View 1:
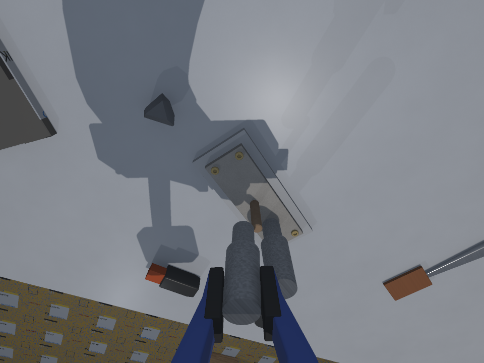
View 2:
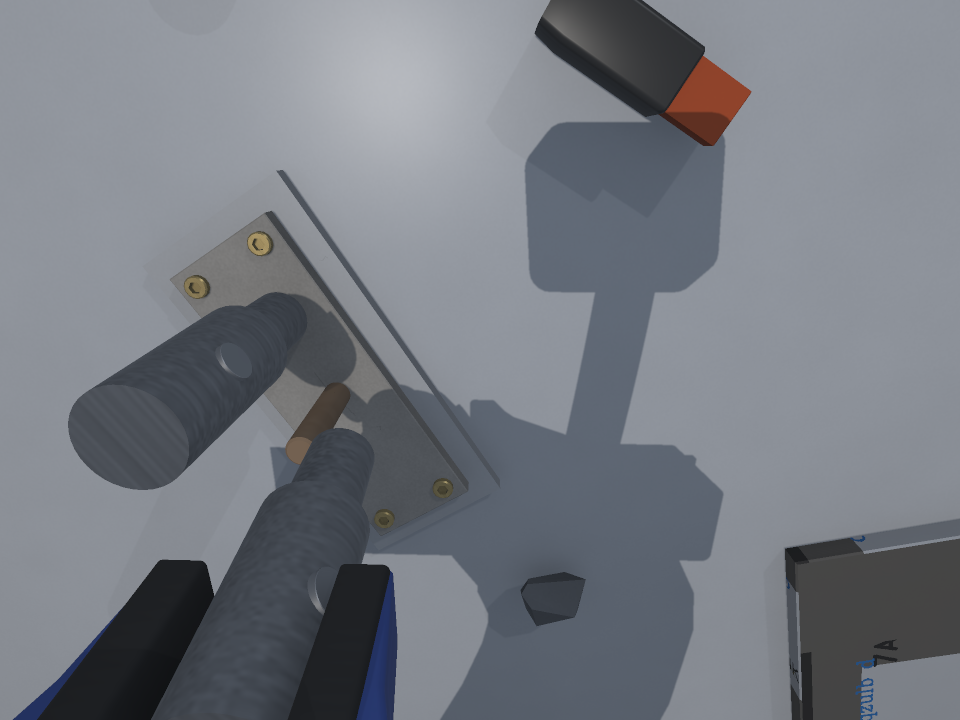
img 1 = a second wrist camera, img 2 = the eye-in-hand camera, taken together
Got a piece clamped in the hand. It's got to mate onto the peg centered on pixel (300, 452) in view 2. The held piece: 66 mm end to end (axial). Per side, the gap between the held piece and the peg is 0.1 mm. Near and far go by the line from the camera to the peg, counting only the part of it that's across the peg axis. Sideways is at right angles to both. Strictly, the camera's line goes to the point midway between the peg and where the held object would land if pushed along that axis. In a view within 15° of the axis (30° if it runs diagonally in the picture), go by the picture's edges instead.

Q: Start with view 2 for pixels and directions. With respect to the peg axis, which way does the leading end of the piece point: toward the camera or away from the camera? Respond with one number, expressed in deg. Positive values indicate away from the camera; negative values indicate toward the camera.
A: -1
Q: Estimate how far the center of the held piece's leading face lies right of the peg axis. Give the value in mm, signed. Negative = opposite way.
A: 8.5
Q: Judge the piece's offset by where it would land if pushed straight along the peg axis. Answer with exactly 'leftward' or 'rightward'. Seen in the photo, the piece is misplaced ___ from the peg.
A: rightward
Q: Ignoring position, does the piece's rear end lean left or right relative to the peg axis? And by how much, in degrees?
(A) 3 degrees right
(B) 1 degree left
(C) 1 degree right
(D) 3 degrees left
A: A
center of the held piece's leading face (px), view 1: (243, 229)
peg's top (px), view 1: (257, 229)
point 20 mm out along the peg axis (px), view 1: (259, 248)
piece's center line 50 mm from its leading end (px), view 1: (242, 286)
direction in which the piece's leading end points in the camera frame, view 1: [0.02, -0.45, 0.89]
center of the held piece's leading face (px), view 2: (342, 455)
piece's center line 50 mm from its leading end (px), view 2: (266, 647)
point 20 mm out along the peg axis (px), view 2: (266, 505)
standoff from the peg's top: 0.5 mm
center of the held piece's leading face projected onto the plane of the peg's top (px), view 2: (342, 454)
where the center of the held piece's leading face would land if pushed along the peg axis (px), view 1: (243, 229)
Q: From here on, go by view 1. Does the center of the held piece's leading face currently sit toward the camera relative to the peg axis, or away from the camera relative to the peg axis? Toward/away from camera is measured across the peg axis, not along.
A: toward
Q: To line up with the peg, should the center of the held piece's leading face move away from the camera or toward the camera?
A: away
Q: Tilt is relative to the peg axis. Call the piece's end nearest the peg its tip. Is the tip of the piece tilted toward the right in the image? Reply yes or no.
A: yes
